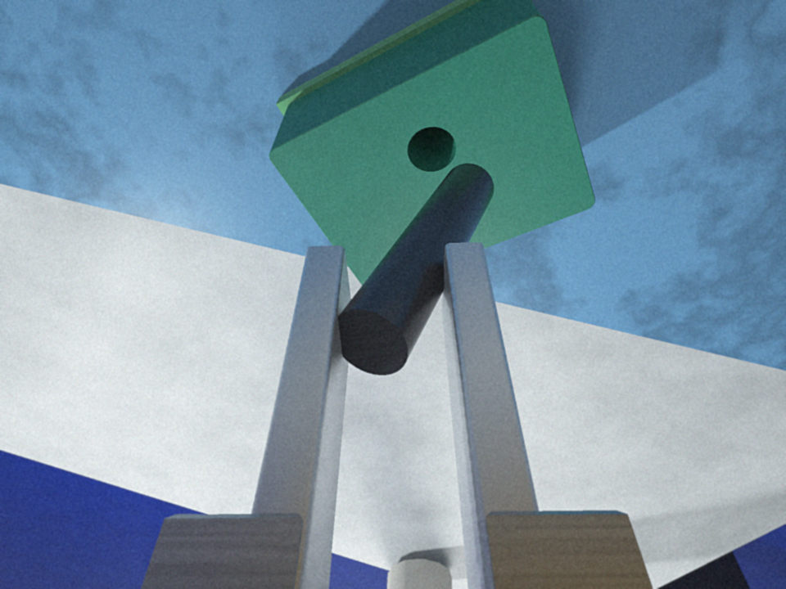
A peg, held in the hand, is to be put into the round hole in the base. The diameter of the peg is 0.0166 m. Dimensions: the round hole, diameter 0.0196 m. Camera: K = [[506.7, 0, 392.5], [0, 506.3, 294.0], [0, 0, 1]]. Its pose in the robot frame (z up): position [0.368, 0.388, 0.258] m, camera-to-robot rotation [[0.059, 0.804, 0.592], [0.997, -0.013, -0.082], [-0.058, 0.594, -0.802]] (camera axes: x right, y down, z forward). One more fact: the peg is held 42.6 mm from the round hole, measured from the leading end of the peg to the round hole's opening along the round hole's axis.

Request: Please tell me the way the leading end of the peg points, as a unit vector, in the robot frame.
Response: [0.05, 0.30, -0.95]
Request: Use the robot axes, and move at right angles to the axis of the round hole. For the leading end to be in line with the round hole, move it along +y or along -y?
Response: -y
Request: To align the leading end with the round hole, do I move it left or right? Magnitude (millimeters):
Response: 11.1 mm left
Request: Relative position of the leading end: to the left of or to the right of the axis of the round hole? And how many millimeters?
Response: 11.1 mm right
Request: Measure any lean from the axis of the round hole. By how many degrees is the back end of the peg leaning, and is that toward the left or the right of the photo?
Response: 18°, toward the left.
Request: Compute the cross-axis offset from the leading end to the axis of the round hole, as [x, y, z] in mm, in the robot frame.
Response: [7.4, -10.1, -0.3]
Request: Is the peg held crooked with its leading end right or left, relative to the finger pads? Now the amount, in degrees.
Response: 20° right
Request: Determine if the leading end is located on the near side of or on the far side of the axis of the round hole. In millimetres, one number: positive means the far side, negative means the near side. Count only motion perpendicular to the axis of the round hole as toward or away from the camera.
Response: -5.9
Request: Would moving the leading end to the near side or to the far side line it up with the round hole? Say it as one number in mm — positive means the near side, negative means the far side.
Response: -5.9
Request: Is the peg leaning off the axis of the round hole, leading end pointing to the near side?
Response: No
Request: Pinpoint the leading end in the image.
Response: [468, 187]
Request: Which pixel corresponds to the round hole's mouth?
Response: [431, 149]
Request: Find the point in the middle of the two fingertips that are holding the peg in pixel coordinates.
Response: [396, 278]
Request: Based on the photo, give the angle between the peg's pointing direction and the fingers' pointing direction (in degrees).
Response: 22
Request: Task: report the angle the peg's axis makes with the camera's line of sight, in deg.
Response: 25
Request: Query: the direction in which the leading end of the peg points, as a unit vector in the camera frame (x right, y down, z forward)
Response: [0.35, -0.53, 0.77]
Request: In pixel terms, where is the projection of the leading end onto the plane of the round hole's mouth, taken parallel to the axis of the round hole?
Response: [457, 130]
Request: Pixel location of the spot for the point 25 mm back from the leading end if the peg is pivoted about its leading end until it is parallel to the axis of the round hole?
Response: [478, 232]
